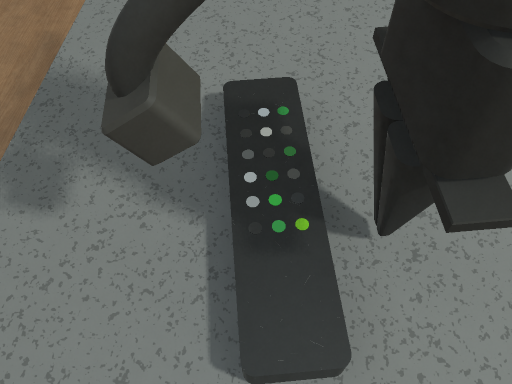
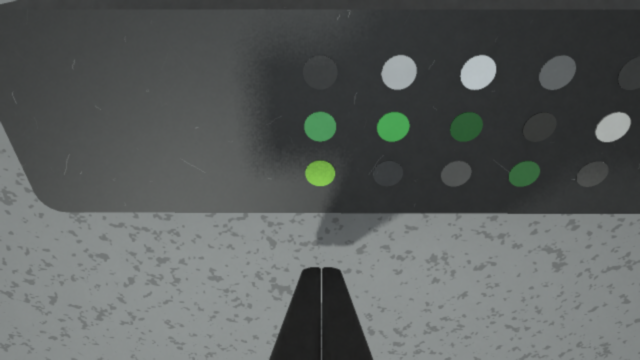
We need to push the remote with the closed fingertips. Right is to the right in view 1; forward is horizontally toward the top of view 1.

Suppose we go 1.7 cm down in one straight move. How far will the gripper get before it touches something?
About 1.0 cm
